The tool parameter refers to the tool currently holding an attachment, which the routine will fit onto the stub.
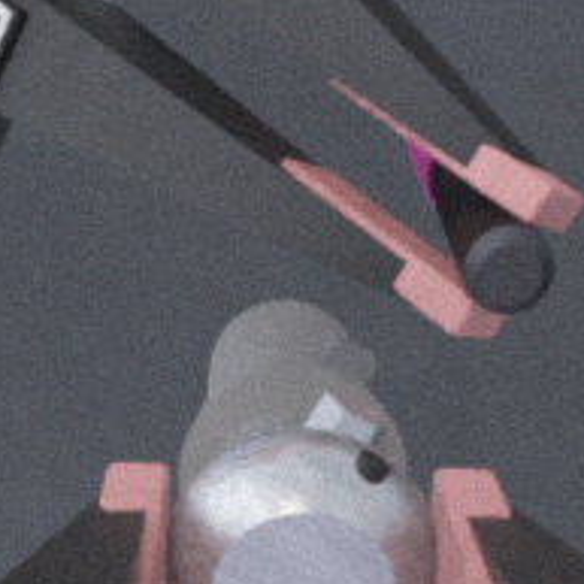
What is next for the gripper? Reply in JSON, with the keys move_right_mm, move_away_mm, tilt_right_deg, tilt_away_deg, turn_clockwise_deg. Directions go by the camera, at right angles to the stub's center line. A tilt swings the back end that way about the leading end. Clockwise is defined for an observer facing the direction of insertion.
{"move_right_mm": 33.3, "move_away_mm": -5.6, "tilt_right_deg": -3, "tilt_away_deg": 1, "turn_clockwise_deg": 0}
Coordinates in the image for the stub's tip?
[510, 274]
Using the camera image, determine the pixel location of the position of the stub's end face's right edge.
[542, 268]
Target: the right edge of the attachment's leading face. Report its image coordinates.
[355, 356]
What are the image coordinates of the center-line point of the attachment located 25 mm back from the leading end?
[288, 432]
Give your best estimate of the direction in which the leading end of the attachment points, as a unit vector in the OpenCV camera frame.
[0.00, -0.42, 0.91]
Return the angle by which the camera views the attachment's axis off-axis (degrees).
17.1
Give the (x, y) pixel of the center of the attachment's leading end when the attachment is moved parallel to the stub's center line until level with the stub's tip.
[284, 361]
